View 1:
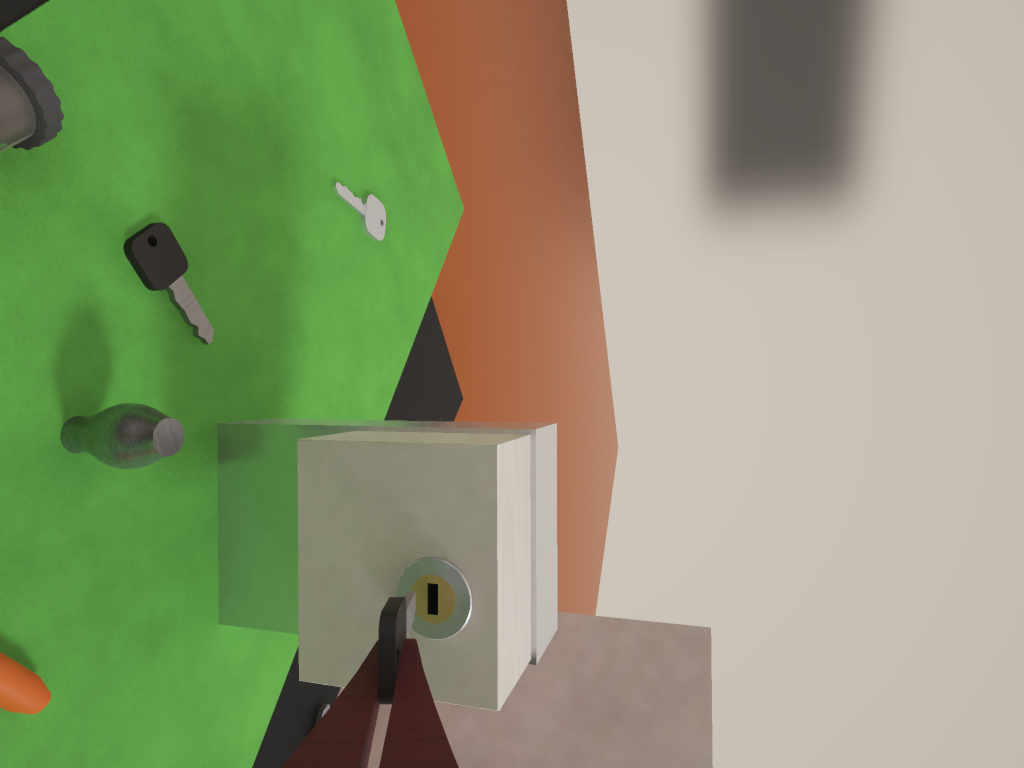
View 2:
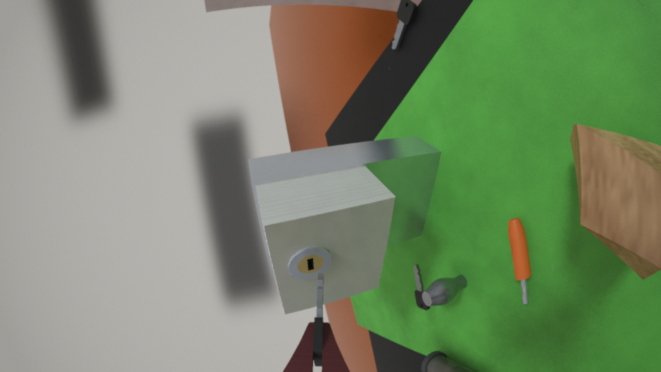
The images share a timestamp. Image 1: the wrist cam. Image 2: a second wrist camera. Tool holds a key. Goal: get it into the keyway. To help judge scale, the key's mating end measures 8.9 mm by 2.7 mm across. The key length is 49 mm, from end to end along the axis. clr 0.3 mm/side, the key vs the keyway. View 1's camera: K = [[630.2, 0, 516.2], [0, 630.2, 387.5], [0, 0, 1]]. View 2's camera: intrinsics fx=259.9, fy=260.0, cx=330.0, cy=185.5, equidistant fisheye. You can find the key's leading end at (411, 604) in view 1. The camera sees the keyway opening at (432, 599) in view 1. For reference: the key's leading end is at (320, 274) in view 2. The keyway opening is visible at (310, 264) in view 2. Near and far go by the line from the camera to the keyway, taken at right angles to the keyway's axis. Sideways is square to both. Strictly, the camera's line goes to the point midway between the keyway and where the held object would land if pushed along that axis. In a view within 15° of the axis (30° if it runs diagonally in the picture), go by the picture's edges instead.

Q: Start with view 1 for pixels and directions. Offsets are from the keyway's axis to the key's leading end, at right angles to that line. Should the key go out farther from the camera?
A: No

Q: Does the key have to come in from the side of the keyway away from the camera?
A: Yes

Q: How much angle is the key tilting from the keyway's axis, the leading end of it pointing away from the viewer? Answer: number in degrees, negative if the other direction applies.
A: 18.4

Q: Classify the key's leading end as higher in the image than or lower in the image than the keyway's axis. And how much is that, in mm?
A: higher, 2.7 mm

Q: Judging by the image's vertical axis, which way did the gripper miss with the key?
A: Up

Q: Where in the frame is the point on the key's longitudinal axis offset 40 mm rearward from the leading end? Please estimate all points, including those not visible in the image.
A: (392, 649)

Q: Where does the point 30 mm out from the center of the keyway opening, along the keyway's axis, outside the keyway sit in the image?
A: (385, 637)

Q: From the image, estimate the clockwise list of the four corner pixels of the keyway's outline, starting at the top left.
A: (427, 583), (437, 584), (437, 615), (427, 614)

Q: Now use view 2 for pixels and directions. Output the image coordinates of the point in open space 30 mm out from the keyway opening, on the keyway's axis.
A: (328, 308)

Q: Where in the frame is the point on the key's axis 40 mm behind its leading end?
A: (318, 345)

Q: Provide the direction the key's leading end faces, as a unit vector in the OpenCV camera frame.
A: [0.00, -0.60, 0.80]

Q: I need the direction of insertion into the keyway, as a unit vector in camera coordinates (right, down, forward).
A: [-0.33, -0.49, 0.80]

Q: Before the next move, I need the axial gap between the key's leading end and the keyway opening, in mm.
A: 7.7 mm

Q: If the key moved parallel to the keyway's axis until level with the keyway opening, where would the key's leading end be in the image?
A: (316, 263)

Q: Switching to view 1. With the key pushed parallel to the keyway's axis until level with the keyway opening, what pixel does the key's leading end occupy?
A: (422, 595)

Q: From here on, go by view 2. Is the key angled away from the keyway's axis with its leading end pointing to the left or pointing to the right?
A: right
